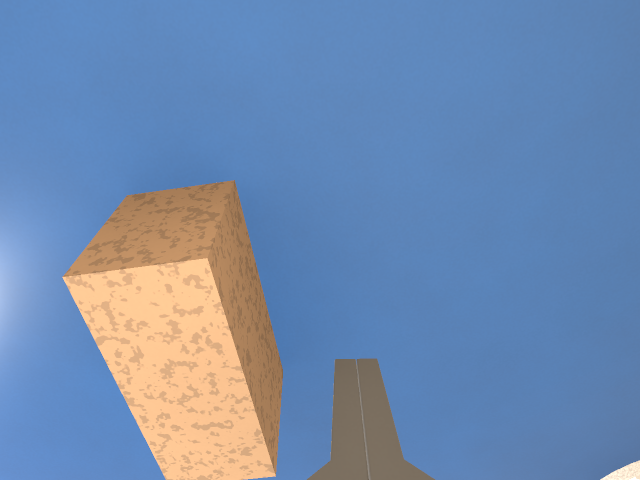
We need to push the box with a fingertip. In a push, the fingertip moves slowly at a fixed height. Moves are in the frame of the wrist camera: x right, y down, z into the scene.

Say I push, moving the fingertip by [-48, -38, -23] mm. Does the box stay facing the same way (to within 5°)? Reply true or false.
false

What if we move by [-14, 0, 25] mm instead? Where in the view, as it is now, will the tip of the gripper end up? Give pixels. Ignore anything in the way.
[302, 350]

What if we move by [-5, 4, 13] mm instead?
[335, 372]
